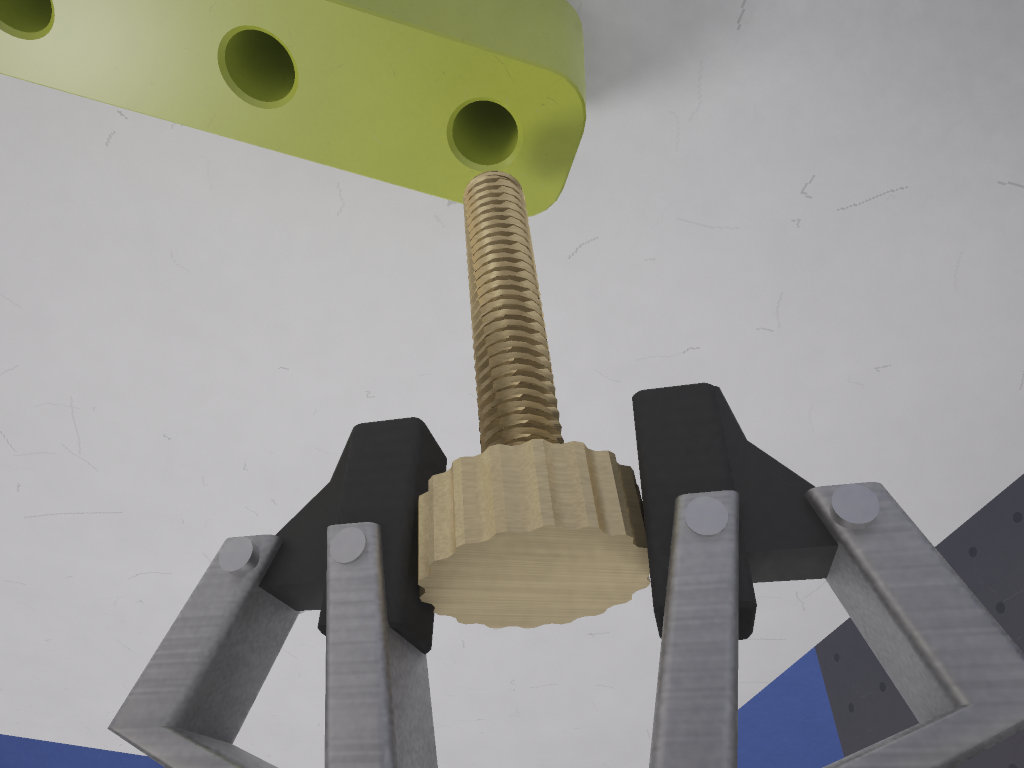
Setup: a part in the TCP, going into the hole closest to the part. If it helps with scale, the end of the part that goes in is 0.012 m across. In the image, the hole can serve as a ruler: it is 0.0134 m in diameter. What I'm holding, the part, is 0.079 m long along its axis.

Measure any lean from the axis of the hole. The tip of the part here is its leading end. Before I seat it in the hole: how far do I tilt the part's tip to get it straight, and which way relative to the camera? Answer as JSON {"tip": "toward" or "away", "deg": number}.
{"tip": "away", "deg": 5}
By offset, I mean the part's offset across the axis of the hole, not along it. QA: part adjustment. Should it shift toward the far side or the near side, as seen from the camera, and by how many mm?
Near side, 5.6 mm
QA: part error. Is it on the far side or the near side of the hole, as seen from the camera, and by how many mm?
Far side, 5.6 mm
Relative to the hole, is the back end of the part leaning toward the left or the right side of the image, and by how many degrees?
Toward the right side, 10 degrees
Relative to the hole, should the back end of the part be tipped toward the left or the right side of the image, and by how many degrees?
Toward the left side, 10 degrees
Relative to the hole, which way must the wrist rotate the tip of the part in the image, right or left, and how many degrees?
Right, 10 degrees
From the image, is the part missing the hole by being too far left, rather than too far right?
No
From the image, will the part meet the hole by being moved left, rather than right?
Yes
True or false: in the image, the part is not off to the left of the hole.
True
